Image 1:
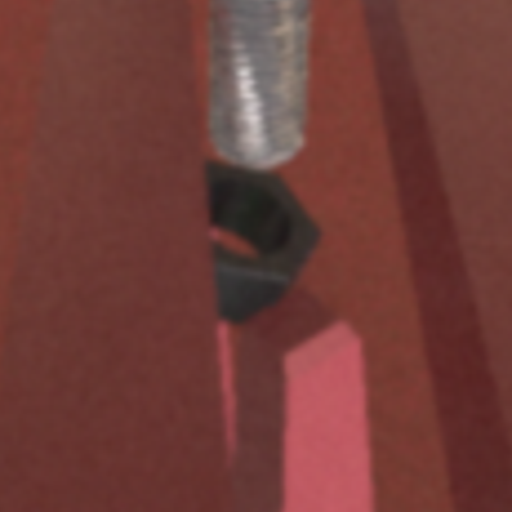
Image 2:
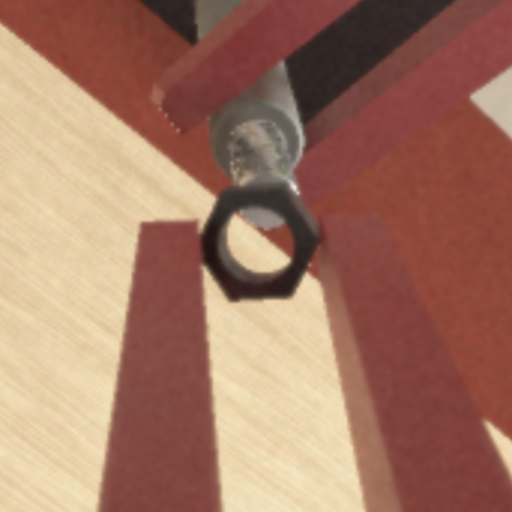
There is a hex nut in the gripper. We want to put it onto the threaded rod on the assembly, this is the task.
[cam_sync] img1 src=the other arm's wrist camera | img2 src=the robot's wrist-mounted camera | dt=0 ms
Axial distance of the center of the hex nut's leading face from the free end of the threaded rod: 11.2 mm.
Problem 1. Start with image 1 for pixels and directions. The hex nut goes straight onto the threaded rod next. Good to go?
Not yet. Swing the hex nut's back end 19° right, pivoting on its leading end. Shift the hex nut 0.9 mm right and 1.0 mm towards the camera. Then push it straight on.
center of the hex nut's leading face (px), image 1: [244, 216]
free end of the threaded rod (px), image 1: [256, 134]
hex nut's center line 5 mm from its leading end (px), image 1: [226, 253]
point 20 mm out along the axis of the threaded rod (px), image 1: [253, 291]
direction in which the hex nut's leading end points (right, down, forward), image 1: [0.31, -0.71, -0.63]
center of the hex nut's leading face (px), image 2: [263, 236]
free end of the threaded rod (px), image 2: [267, 201]
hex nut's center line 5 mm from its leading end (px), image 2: [258, 243]
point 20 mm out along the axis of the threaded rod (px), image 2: [280, 267]
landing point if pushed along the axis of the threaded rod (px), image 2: [257, 201]
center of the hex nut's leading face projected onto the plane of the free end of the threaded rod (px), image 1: [246, 125]
